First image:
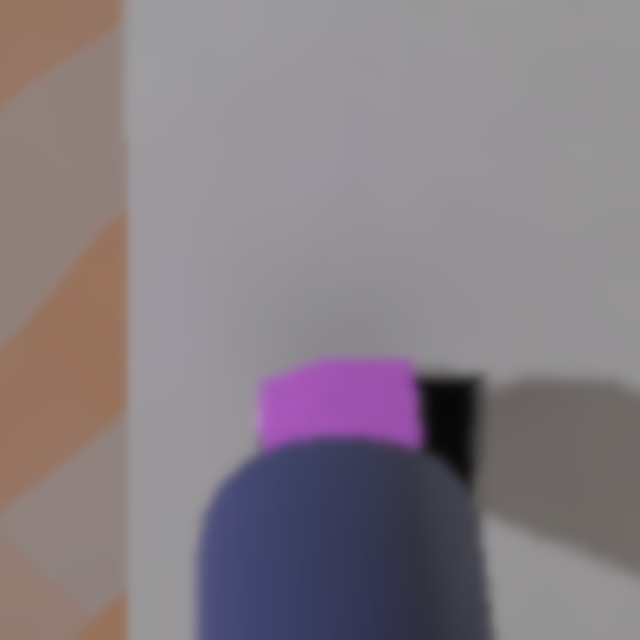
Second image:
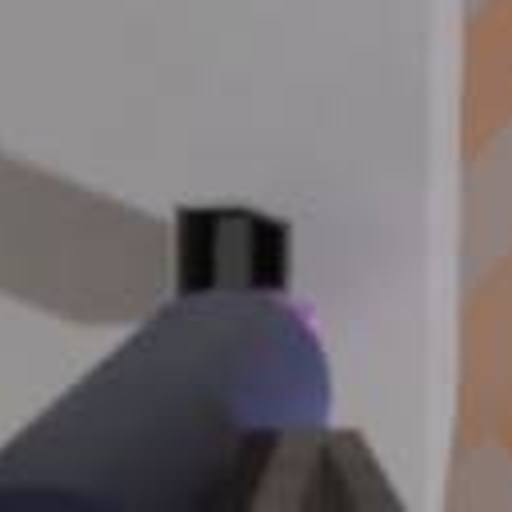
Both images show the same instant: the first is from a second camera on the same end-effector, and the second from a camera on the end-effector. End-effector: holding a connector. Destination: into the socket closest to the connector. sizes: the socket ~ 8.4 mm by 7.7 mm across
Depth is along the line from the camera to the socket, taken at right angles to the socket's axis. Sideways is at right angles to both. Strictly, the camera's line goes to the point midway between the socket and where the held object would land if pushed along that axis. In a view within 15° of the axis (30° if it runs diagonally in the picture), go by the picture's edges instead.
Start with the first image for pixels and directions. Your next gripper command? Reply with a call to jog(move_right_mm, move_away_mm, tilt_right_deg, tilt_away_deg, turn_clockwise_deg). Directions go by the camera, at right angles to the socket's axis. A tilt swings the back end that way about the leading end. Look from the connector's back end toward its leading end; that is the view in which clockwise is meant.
jog(3.3, 3.4, -3, -8, 0)
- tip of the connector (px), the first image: (334, 430)
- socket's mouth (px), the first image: (400, 455)
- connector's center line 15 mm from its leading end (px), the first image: (342, 580)
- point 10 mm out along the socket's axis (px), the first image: (400, 521)
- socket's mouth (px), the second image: (230, 266)
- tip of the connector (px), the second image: (263, 349)
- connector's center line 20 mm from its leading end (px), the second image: (199, 424)
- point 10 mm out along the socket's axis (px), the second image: (205, 317)
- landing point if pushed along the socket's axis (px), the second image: (276, 315)
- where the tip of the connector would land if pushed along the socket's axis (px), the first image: (336, 390)
